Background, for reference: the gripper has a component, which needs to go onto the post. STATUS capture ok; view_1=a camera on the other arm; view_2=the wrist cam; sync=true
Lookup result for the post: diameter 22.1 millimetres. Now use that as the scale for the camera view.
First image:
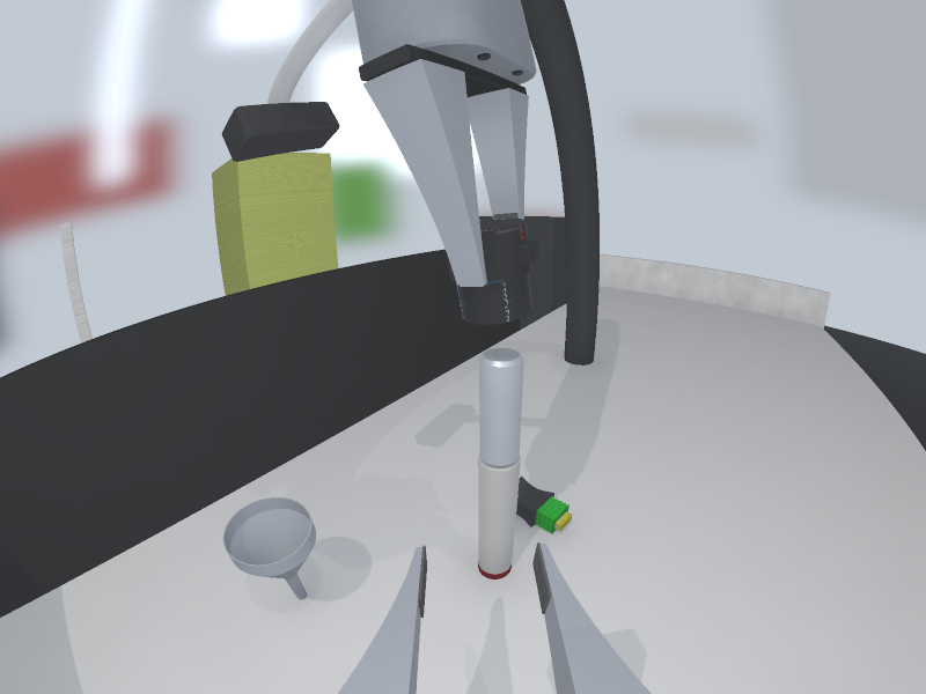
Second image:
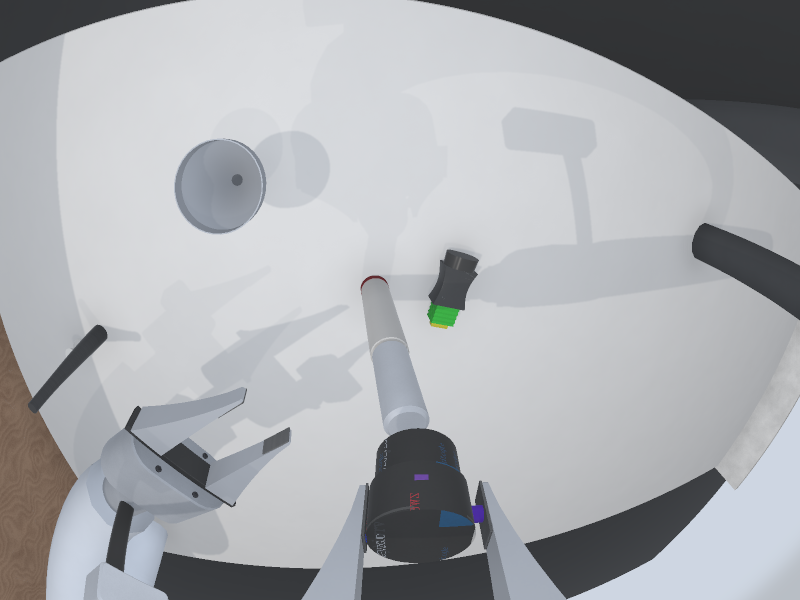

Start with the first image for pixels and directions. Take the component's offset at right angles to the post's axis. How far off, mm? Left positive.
2.1 mm

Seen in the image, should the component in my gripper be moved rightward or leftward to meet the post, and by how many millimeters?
Rightward, 2.1 mm

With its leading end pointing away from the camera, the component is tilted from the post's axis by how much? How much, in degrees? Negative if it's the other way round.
6.4

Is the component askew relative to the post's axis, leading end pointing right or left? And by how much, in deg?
7.1° right

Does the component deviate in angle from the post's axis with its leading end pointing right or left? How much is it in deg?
7.1° right

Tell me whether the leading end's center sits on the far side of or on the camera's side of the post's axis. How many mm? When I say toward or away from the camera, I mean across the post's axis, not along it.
1.2 mm to the far side

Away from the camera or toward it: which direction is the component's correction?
Toward the camera.
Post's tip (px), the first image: (501, 354)
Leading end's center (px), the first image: (497, 310)
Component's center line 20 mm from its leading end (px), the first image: (491, 270)
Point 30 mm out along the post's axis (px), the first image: (501, 294)
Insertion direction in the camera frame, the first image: [0.04, 0.93, 0.36]
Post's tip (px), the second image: (407, 426)
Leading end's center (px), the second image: (416, 457)
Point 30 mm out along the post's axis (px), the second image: (419, 475)
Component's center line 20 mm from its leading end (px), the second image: (418, 493)
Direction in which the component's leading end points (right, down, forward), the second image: [0.00, -0.35, 0.94]
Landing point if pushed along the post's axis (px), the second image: (407, 422)
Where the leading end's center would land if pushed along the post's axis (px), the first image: (497, 353)

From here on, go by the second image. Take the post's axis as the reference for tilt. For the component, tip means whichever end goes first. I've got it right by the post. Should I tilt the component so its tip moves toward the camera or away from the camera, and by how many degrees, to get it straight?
Tip toward the camera, 5.4°

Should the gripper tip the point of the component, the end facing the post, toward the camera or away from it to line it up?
Toward the camera
